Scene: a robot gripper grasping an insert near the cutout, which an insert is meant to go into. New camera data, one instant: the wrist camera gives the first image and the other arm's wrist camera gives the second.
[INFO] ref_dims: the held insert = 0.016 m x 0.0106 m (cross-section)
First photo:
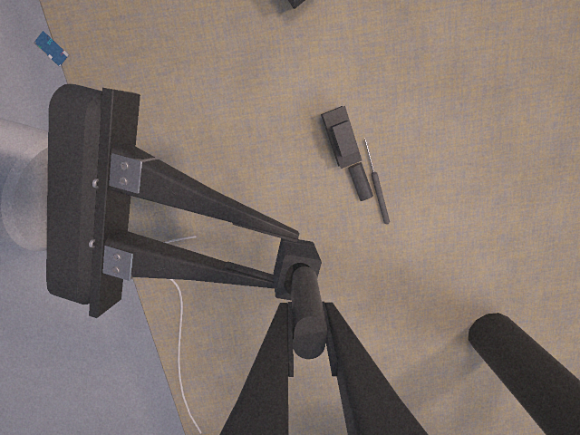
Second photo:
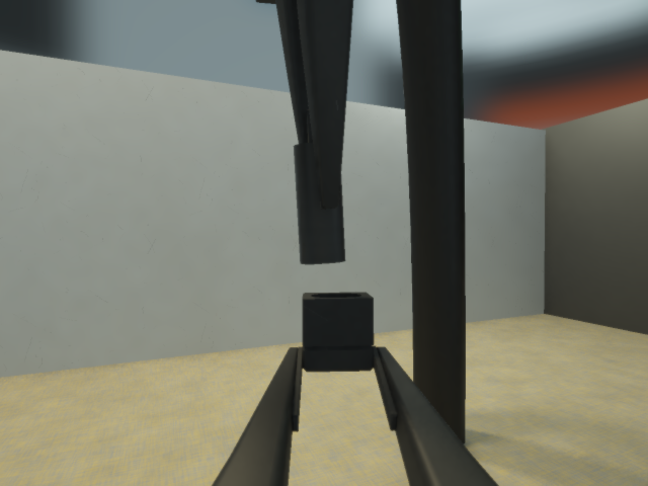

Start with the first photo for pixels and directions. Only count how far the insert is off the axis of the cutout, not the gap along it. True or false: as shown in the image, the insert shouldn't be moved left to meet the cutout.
False

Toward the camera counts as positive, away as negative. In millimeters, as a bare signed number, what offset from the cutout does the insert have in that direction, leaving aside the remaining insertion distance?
4.1

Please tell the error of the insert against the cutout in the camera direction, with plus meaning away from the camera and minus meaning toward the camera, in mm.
-4.1 mm

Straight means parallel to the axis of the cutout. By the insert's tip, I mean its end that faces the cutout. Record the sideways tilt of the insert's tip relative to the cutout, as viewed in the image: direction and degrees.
Right, 4°

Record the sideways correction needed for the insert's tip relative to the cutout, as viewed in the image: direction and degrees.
Left, 4°

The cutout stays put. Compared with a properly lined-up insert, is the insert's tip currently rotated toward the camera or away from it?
The tip is rotated 5° away from the camera.

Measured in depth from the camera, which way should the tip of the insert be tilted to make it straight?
Toward the camera

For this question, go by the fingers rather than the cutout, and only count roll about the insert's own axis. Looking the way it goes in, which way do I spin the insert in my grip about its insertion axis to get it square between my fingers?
Counterclockwise

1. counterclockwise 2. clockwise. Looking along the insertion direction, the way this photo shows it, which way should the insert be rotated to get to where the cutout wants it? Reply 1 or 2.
2

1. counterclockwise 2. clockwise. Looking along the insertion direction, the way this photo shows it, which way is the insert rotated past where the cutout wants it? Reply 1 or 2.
1

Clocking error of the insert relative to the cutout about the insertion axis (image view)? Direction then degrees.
CCW 7 deg
